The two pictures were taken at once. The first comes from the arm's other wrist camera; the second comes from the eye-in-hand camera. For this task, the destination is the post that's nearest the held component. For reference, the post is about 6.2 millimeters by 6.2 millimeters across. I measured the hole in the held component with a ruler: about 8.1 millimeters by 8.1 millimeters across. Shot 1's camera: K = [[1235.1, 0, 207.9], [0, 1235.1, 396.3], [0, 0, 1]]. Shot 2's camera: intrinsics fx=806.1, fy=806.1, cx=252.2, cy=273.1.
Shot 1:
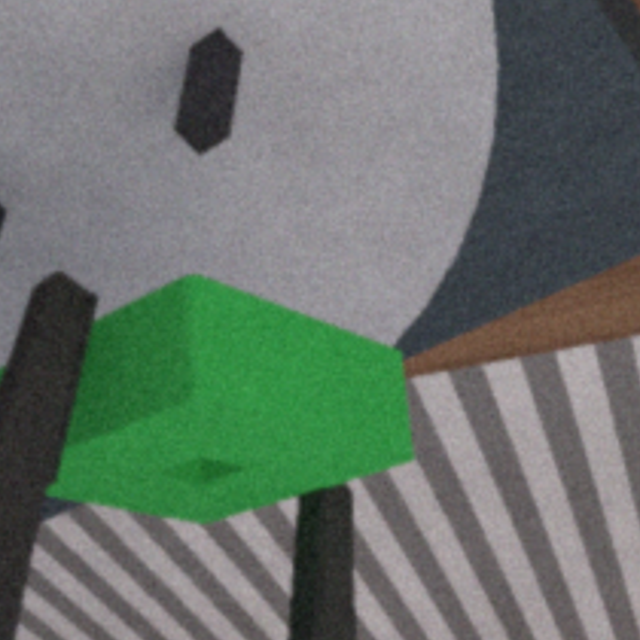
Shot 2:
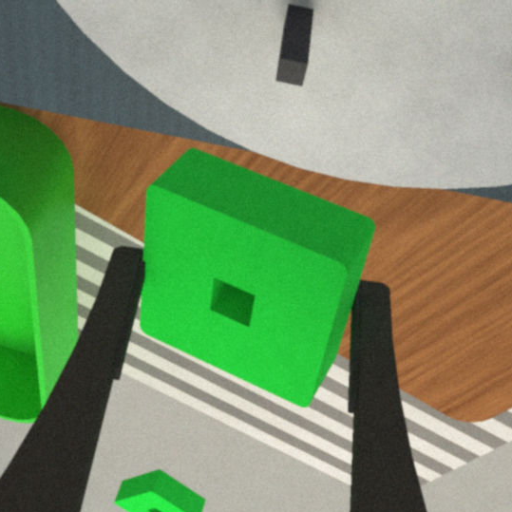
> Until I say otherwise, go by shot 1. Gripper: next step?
Tilt the held component's back end 11 deg left and 19 deg closer to the camera, pivoting on its leading end. Twist it 4 deg clockwise, as seen from its back end. Move the held component 4.3 mm left and 4.9 mm farther from the camera. Then push it straight on.
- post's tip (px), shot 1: [201, 133]
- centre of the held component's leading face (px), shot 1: [195, 362]
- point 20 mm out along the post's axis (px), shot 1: [186, 221]
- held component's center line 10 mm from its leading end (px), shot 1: [200, 439]
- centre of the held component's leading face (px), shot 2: [265, 259]
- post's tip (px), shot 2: [291, 72]
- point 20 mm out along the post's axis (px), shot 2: [284, 130]
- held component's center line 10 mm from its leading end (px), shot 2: [241, 289]
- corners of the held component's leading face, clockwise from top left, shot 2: [187, 144], [378, 219], [335, 362], [174, 290]
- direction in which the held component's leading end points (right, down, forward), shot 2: [0.44, -0.57, 0.70]
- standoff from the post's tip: 50.4 mm
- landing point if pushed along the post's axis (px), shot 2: [286, 95]
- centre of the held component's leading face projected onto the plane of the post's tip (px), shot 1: [233, 112]

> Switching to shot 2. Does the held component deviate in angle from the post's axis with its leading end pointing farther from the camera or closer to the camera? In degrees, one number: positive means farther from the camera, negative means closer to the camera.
9

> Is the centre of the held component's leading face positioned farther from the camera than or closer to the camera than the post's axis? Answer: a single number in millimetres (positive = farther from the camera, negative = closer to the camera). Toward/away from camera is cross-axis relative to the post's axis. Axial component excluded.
6.4

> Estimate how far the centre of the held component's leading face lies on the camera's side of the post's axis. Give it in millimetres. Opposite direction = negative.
-6.4

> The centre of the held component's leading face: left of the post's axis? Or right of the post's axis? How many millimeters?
left, 0.5 mm

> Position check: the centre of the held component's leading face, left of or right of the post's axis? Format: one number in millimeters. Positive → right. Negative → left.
-0.5
